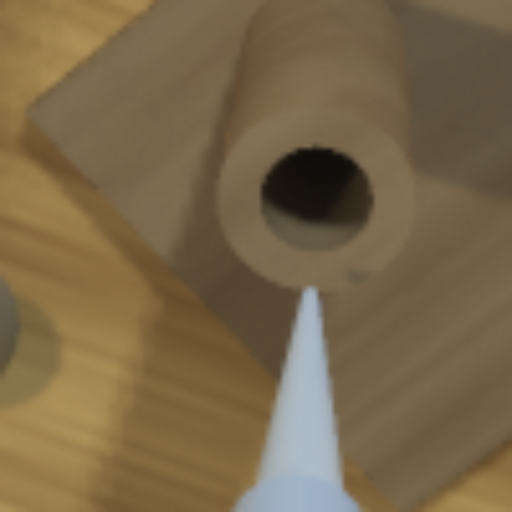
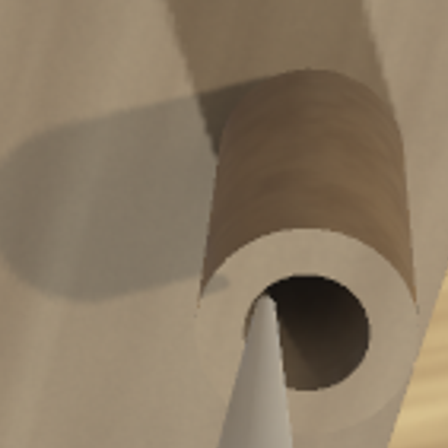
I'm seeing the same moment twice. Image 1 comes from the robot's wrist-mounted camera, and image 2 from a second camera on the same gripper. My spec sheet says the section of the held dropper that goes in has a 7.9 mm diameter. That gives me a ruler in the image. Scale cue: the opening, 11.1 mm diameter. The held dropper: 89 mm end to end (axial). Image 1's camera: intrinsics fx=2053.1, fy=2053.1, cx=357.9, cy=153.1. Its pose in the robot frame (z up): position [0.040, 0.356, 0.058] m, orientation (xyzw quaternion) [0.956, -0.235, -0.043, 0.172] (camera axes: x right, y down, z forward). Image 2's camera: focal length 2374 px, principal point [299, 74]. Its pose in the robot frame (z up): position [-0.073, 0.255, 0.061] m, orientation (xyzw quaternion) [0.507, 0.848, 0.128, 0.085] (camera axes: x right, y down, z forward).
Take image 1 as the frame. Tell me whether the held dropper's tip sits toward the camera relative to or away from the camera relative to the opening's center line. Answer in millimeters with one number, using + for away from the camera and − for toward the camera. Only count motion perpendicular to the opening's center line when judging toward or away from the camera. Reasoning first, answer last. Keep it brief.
Image 1: tip at [309, 295], opening at [316, 200]
Image 2: tip at [265, 305], opening at [306, 333]
Let g be the gap along the axis, d the offset away from image 1's camera, and s the offset to the right in image 1
s ≈ -0.1 mm
In image 1 it looks 9.1 mm out along the axis: 0.37 g + 0.93 d = 9.1
In image 2 it looks -2.2 mm out along the axis: 0.4 g - 0.77 d + 0.49 s = -2.2
Solving: g = 7.6 mm, d = 6.8 mm
=> 6.8
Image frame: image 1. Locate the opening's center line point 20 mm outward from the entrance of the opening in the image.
[311, 283]
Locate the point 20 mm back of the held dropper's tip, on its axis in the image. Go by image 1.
[304, 391]
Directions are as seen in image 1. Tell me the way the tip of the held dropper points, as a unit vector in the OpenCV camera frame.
[0.00, -0.35, 0.94]
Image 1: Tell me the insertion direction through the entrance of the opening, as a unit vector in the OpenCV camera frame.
[0.00, -0.35, 0.94]
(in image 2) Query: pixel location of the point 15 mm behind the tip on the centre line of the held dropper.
[260, 382]
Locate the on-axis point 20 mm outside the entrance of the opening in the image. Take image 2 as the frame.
[303, 436]
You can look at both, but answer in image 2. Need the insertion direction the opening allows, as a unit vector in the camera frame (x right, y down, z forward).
[0.01, -0.30, 0.95]
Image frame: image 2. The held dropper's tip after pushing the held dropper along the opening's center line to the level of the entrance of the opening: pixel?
[267, 270]
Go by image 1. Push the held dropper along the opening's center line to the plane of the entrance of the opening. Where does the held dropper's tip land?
[311, 263]
